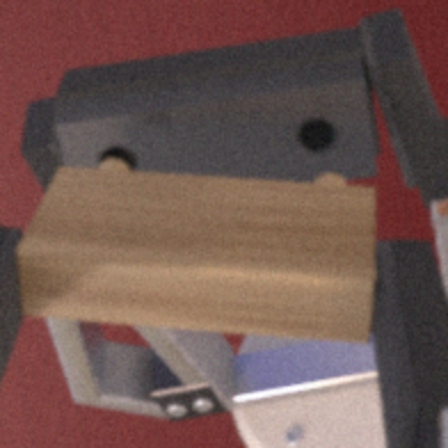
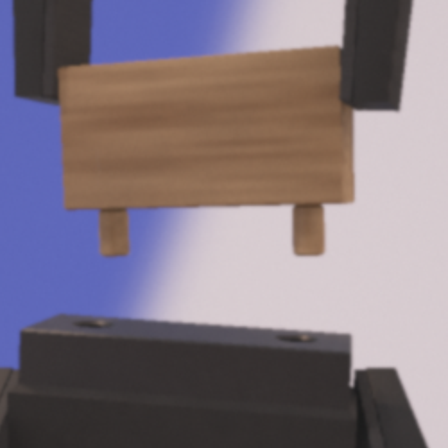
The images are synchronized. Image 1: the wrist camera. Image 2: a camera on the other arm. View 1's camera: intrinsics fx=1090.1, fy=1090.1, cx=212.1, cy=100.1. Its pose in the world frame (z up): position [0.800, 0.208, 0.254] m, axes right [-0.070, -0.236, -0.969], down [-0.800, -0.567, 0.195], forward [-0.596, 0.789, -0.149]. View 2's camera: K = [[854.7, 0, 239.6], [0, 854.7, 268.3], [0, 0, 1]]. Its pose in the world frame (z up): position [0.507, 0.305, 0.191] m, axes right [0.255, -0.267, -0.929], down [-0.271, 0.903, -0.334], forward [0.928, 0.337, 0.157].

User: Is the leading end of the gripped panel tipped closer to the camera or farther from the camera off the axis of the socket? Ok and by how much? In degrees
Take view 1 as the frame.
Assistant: Closer, 1°
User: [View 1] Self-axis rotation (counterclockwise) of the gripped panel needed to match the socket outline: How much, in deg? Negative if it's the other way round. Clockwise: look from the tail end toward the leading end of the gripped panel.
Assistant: 11
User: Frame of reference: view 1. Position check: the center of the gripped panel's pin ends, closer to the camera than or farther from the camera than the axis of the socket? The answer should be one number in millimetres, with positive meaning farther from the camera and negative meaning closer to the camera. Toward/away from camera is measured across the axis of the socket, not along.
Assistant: -2.2
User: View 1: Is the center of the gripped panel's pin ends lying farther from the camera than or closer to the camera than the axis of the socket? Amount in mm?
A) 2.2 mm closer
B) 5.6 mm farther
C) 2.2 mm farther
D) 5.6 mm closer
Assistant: A
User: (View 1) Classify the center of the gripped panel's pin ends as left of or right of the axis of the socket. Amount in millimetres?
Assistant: Right, 1.6 mm
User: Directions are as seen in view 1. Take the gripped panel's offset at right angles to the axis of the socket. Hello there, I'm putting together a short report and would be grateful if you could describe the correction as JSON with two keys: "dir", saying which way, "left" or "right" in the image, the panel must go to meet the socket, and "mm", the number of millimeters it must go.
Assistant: {"dir": "left", "mm": 1.6}
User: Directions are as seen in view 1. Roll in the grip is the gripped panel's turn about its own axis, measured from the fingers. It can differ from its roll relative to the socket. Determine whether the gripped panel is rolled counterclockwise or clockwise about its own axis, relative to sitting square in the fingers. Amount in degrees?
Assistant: 0°
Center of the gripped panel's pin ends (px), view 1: (221, 178)
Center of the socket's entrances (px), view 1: (216, 150)
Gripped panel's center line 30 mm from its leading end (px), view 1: (199, 269)
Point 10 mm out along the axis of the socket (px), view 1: (213, 174)
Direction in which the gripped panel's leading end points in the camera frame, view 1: [0.13, -0.44, 0.89]
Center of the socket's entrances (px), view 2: (192, 331)
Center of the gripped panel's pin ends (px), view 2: (208, 255)
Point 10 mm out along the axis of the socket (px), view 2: (195, 281)
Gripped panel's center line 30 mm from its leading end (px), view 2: (204, 103)
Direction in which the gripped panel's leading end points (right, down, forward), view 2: [0.02, 1.00, 0.08]
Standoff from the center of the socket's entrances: 15.1 mm
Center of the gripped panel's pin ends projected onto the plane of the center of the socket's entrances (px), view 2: (204, 330)
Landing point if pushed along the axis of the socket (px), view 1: (225, 142)
